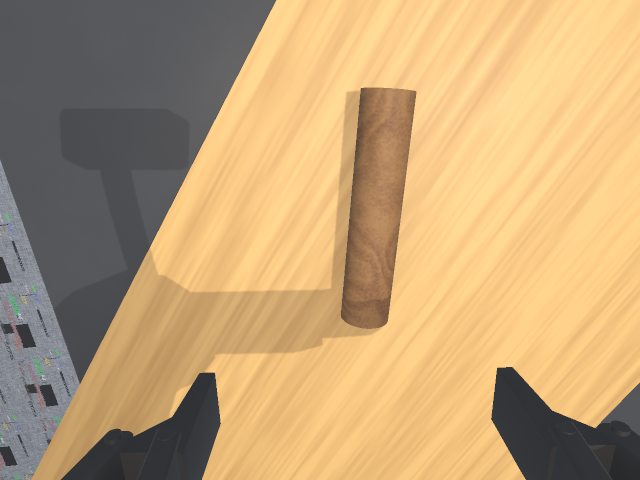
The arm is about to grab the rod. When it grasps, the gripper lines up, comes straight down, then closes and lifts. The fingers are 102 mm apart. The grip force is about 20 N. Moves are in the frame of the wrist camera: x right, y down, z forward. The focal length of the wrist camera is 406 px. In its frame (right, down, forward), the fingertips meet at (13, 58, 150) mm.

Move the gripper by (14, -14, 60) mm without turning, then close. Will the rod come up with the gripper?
No
